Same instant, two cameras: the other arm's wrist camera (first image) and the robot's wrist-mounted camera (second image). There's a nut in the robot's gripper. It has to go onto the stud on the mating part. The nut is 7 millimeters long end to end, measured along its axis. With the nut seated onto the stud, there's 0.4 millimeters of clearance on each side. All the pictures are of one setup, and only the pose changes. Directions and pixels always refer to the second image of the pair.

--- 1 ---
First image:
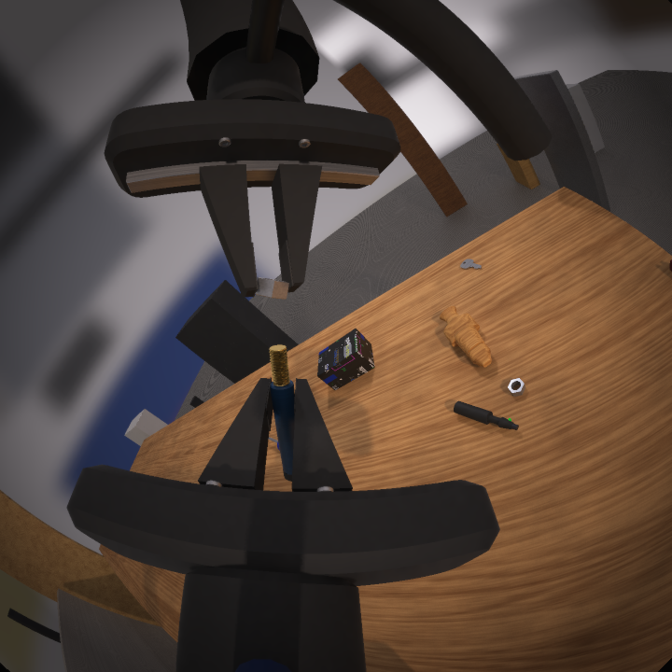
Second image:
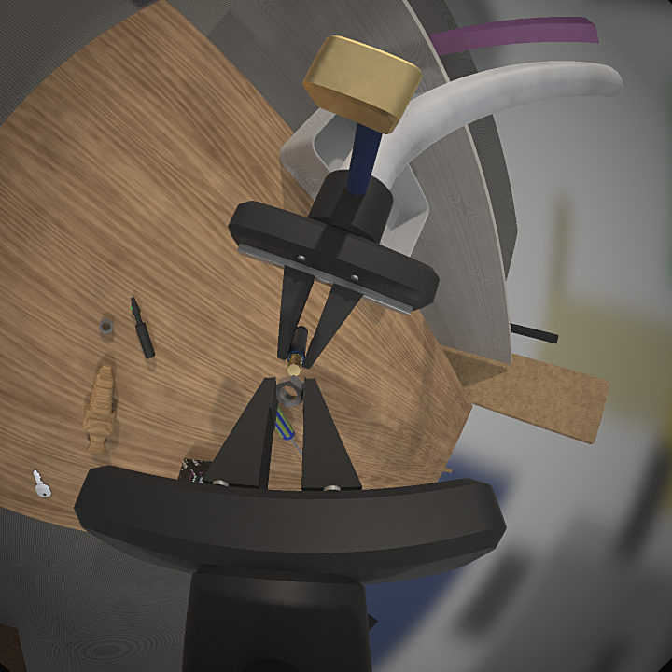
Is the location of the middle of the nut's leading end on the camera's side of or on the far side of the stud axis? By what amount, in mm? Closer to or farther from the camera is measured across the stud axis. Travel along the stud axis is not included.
camera's side, 1.1 mm
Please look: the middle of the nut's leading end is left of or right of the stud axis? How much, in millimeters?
right, 1.2 mm

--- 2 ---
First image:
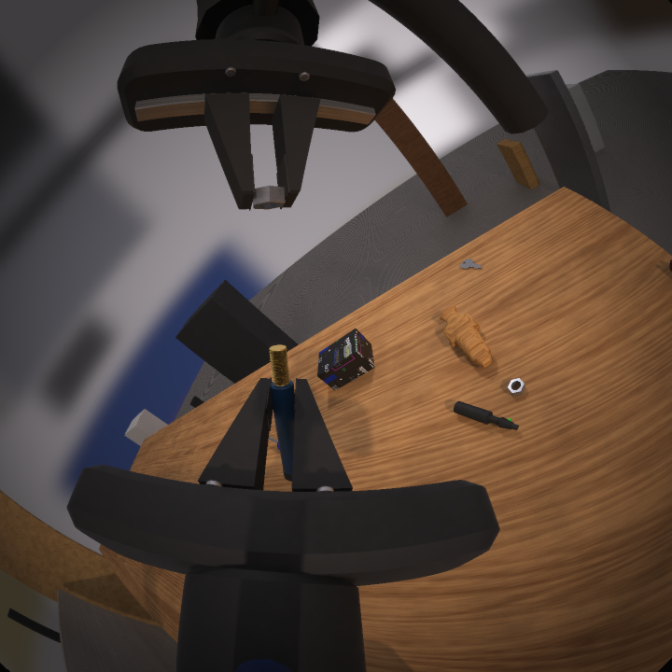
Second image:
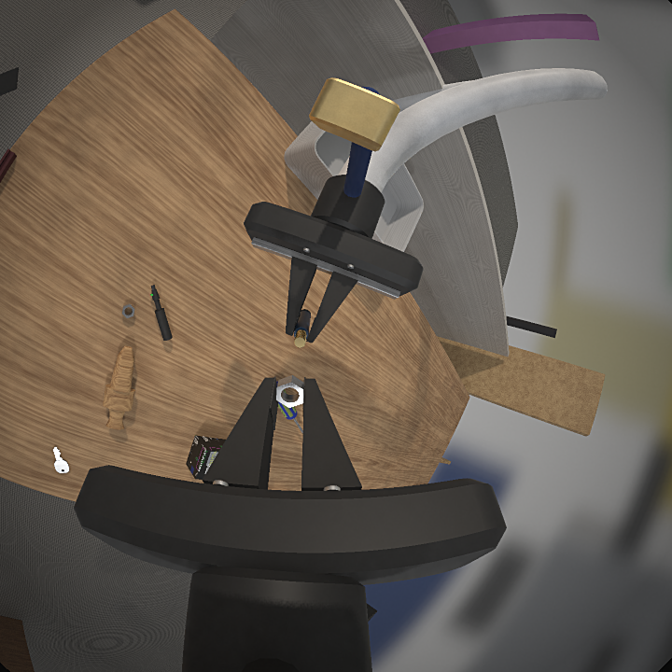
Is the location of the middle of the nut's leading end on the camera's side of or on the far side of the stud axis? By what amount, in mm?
far side, 1.6 mm
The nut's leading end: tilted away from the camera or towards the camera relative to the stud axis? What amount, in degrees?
towards, 3.7 degrees
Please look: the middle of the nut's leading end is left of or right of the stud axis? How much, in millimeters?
left, 0.3 mm
